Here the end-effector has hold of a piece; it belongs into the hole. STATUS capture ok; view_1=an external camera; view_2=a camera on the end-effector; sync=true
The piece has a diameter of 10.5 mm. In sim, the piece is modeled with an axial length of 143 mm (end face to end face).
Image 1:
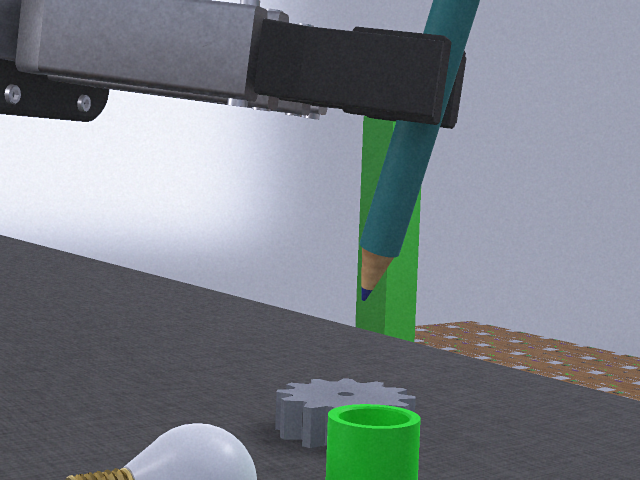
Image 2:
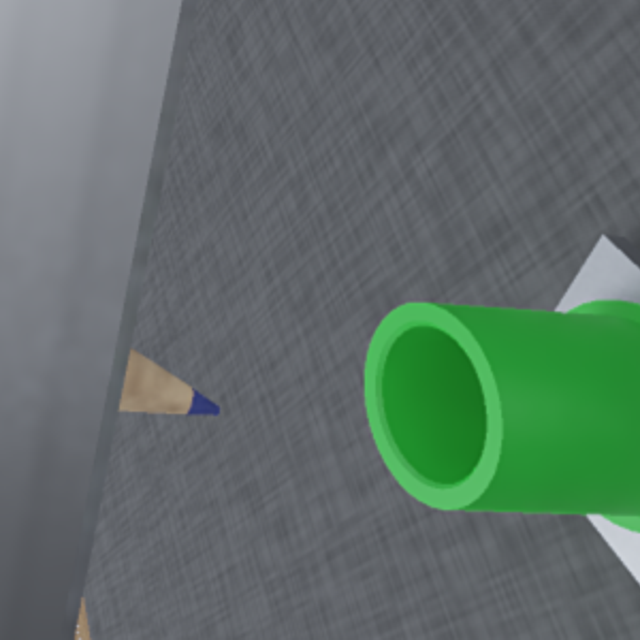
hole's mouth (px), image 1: [374, 415]
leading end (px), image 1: [363, 300]
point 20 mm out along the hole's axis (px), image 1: [377, 339]
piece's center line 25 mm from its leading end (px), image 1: [391, 209]
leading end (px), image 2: [218, 410]
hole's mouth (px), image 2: [427, 402]
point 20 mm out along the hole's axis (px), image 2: [277, 394]
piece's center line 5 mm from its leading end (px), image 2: [175, 396]
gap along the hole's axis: 30 mm
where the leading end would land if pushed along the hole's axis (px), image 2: [450, 422]
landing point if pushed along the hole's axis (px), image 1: [358, 413]

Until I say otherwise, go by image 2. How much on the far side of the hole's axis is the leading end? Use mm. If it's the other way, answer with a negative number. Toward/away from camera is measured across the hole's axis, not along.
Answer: -3

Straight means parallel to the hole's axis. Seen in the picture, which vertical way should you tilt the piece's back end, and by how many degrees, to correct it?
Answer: Down, 15°

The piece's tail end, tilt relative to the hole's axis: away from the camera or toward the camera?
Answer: away

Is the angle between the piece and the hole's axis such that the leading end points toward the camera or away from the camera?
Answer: toward

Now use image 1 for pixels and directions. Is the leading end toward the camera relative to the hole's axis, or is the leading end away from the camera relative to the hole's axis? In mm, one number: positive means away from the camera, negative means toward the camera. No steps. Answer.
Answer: 1

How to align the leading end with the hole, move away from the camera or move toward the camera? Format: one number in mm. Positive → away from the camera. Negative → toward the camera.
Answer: -1
